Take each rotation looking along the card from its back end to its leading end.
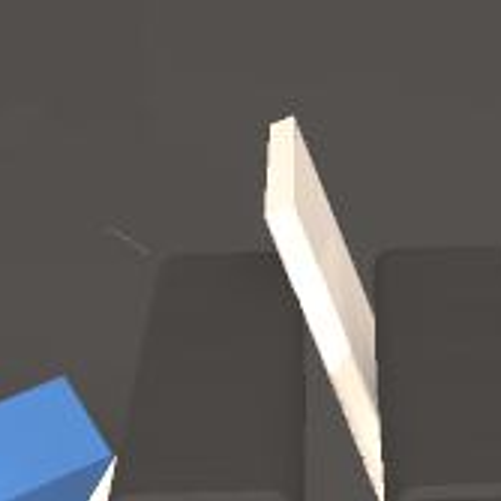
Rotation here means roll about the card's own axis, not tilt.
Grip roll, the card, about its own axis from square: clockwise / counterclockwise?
Counterclockwise
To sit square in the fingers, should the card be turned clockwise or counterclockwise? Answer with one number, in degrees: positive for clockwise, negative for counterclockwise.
20
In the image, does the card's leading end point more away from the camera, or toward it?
Away
